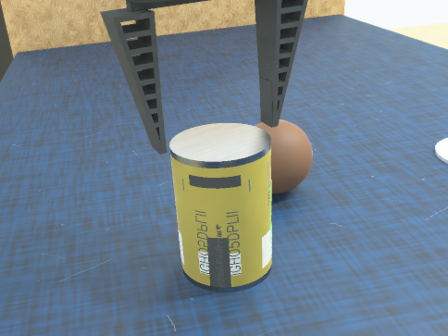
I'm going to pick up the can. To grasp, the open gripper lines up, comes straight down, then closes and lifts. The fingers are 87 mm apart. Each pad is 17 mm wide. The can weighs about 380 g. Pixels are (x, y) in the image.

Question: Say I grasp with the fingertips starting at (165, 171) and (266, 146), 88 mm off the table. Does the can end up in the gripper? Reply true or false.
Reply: true
